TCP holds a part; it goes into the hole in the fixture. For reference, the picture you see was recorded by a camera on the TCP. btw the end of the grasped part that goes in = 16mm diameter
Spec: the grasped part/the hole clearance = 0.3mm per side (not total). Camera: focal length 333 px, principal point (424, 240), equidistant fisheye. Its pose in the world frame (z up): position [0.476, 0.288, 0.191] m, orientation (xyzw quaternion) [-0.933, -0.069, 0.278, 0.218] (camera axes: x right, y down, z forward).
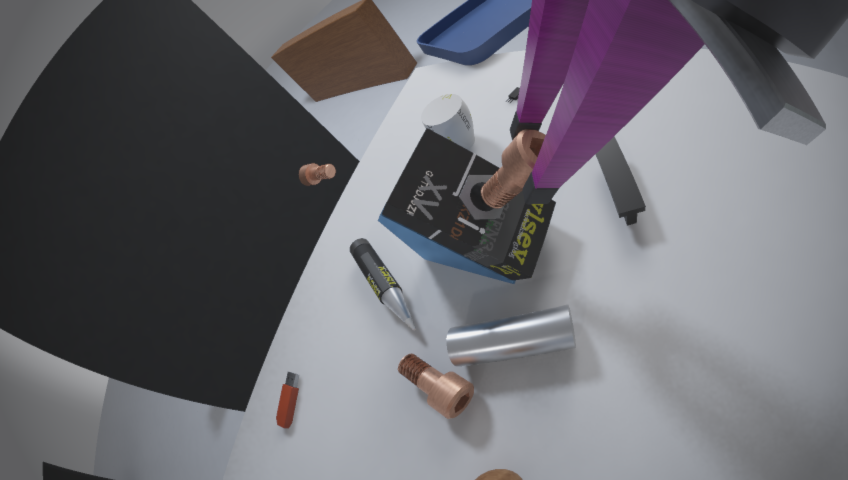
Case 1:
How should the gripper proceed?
Swing the part's tail end 6° to the left and 10° toward the bottom of the picture, pivoting on its tip. Move the part 4.3 mm to the left. Then push it straight in.
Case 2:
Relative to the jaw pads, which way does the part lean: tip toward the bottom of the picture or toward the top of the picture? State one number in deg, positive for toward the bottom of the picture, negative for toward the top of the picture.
0
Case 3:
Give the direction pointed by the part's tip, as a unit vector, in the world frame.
[-0.74, -0.05, -0.67]
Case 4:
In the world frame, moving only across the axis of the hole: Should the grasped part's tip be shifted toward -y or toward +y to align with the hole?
-y
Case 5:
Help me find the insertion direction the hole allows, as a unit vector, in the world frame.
[-0.71, 0.14, -0.69]
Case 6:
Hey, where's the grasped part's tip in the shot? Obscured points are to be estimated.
(493, 195)
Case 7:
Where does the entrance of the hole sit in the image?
(484, 196)
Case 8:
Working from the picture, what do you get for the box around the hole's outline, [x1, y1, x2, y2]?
[470, 182, 498, 211]
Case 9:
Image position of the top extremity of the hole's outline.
(483, 182)
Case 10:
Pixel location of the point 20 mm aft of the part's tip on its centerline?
(512, 177)
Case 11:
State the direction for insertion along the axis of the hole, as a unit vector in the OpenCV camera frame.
[-0.22, 0.18, 0.96]
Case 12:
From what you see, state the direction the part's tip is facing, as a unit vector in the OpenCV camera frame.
[-0.31, 0.34, 0.89]
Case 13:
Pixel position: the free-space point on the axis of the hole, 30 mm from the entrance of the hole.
(509, 177)
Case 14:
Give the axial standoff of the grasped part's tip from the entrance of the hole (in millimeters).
2.5 mm
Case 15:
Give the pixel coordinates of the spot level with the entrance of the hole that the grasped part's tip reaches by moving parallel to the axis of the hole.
(491, 197)
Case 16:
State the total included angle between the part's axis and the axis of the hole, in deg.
11°
